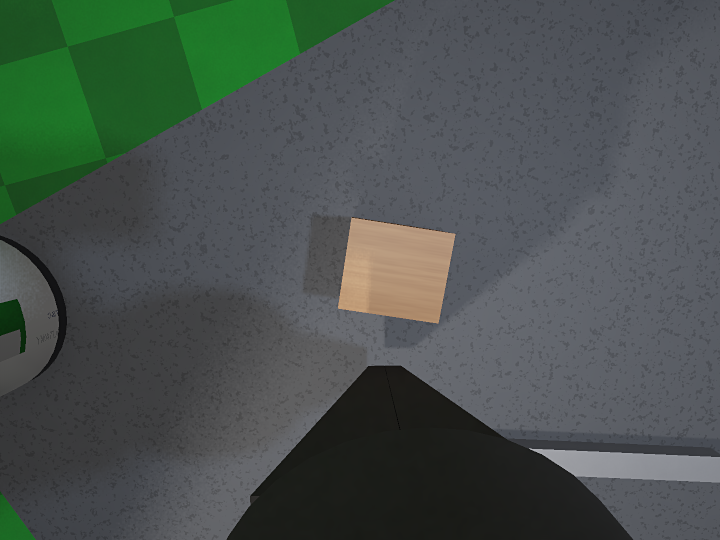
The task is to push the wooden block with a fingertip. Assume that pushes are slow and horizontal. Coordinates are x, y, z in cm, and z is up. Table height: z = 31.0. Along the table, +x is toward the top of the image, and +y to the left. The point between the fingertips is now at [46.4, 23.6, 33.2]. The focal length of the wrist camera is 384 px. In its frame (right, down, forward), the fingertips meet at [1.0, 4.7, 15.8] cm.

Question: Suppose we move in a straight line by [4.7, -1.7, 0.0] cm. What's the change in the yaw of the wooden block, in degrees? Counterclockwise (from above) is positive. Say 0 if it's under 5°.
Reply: 33

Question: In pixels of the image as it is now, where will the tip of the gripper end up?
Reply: [429, 269]

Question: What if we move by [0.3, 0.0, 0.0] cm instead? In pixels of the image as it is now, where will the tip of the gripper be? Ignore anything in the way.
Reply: [384, 376]

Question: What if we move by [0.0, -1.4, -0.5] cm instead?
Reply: [417, 377]

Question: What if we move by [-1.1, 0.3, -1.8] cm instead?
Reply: [374, 388]

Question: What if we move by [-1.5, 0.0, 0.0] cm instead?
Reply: [384, 415]
